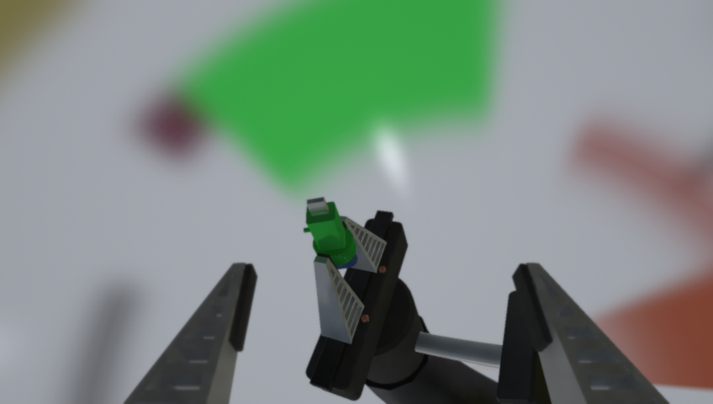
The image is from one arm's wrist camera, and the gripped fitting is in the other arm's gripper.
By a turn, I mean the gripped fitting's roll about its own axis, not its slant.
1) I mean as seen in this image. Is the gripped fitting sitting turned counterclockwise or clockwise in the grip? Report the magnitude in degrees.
counterclockwise, 23°
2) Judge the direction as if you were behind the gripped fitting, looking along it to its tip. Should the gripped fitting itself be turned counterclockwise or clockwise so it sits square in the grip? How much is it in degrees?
counterclockwise, 23°
